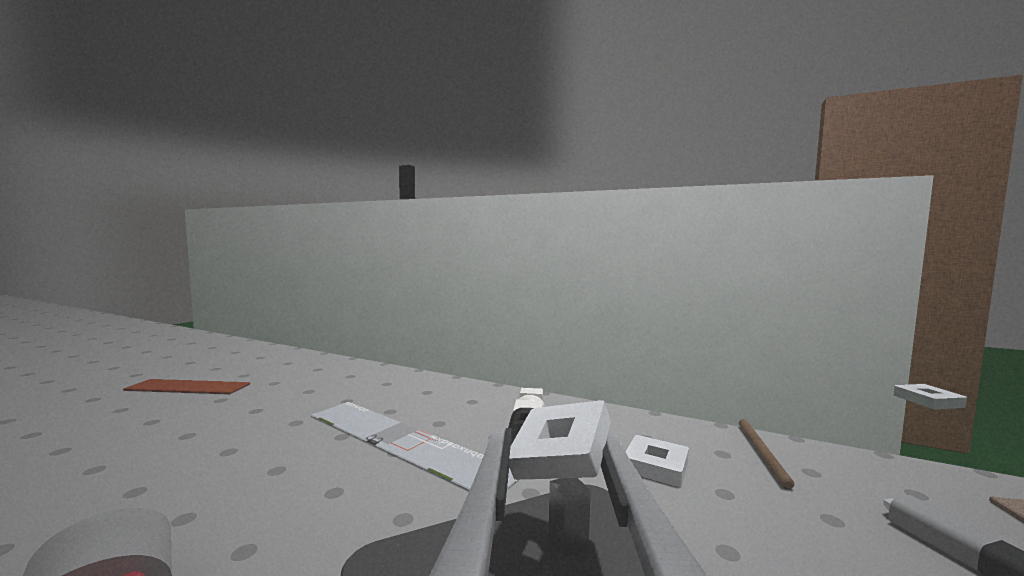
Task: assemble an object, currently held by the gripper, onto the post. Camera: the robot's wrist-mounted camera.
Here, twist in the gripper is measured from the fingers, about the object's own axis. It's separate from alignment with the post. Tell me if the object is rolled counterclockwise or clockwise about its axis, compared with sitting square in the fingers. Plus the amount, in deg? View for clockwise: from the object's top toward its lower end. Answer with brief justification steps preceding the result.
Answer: Across its lower end, its midline runs from x=526, y=451 to x=605, y=446
Square in the fingers, that would run from x=524, y=460 to x=605, y=437
So it's rolled about 19° clockwise
So: Clockwise, 19°
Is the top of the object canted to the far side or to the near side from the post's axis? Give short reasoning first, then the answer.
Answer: Lower end at x=564, y=449
10 mm back along its center line: x=555, y=423
If it were straight, that would be at x=565, y=421
The difference has a component of 1.6 px to the near side
At about 1.27 px/mm, that's 1.6 / 1.27 = 1.3 mm
Its top leans asin(1.3 / 10) = 7° that way, so its lower end points to the far side
So: Near side
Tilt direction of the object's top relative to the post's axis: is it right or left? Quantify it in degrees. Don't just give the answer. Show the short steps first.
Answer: Lower end at x=564, y=449
10 mm back along its center line: x=555, y=423
If it were straight, that would be at x=565, y=421
The difference has a component of 9.8 px left
At about 2.97 px/mm, that's 9.8 / 2.97 = 3.3 mm
Its top leans asin(3.3 / 10) = 19° that way, so its lower end points right
So: Left, 19°
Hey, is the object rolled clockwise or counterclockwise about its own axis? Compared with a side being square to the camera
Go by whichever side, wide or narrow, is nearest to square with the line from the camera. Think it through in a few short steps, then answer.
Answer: Across its lower end, its midline runs from x=526, y=451 to x=605, y=446
Square to the camera, that would run from x=524, y=463 to x=603, y=434
So it's rolled about 27° clockwise
So: Clockwise
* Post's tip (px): x=569, y=485
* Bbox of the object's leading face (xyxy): [512, 420, 611, 480]
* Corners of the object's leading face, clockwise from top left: x=539, y=427, x=611, y=420, x=597, y=477, x=512, y=480
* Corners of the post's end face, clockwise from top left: x=549, y=481, x=574, y=474, x=590, y=490, x=564, y=497
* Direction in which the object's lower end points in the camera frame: [0.33, 0.92, 0.18]
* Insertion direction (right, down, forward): [-0.01, 0.99, 0.11]
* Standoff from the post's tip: 13.0 mm
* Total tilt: 21°
